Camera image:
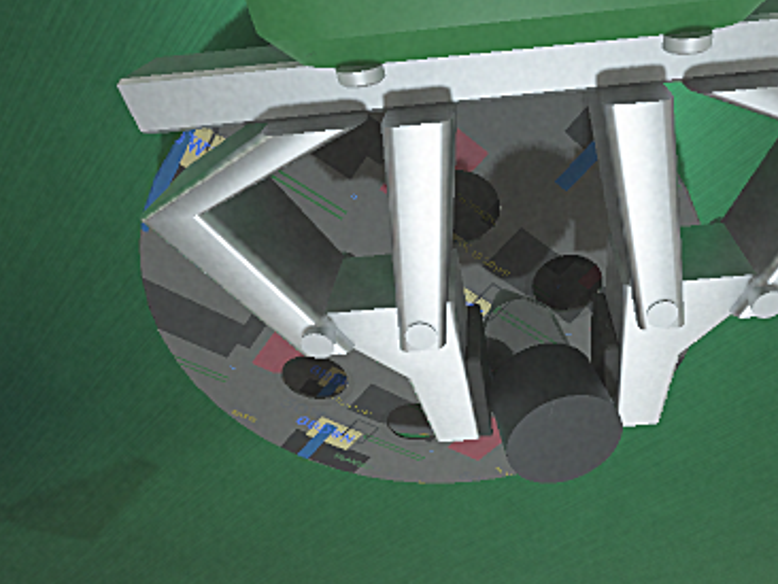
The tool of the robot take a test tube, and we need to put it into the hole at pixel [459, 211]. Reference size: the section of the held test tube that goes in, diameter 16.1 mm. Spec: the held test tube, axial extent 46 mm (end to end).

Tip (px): (503, 297)
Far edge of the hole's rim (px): (462, 245)
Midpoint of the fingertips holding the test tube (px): (544, 402)
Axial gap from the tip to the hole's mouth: 6.5 mm
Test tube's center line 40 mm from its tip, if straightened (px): (517, 441)
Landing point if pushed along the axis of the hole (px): (501, 279)
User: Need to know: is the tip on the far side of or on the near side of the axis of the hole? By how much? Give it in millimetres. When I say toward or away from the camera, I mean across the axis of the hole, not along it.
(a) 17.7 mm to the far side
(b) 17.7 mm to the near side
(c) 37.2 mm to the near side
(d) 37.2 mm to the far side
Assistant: a
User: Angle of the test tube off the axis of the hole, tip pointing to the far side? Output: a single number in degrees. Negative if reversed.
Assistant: 7.0
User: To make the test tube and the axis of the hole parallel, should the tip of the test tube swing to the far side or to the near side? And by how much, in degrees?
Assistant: Near side, 7.0°
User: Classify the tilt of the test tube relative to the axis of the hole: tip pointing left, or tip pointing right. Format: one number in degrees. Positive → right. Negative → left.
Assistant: -9.3
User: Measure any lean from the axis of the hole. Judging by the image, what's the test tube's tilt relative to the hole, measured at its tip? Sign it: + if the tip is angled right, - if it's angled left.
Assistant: -9.3°
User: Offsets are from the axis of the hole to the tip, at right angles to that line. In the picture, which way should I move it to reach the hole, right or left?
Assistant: left
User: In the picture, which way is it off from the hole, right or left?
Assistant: right
